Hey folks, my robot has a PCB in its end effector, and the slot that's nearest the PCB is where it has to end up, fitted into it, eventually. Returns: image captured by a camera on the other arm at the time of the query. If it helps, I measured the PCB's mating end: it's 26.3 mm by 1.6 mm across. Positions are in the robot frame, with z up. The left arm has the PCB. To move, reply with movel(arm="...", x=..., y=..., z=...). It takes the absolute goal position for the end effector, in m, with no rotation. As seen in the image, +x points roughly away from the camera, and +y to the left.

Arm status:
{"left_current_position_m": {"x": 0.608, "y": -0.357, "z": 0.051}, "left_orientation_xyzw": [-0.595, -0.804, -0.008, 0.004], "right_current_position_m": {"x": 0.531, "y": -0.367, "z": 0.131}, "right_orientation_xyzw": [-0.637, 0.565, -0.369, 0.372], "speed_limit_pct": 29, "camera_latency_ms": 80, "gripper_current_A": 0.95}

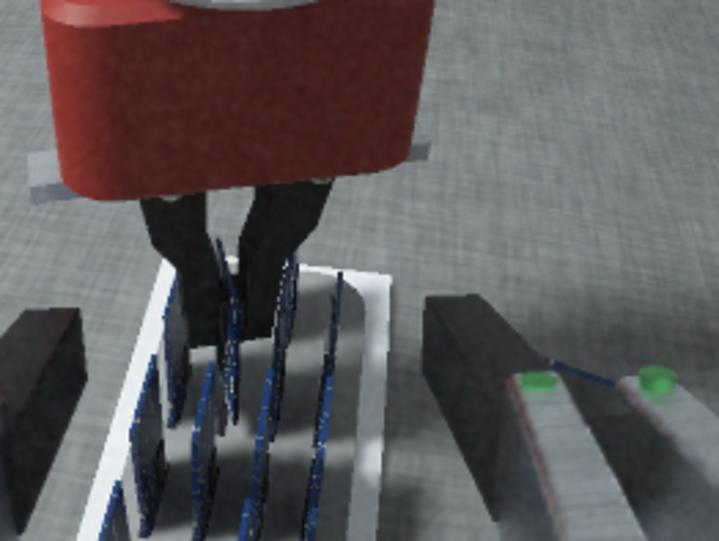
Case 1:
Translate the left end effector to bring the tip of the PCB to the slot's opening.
movel(arm="left", x=0.611, y=-0.357, z=0.042)
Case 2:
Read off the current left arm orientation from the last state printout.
[-0.595, -0.804, -0.008, 0.004]
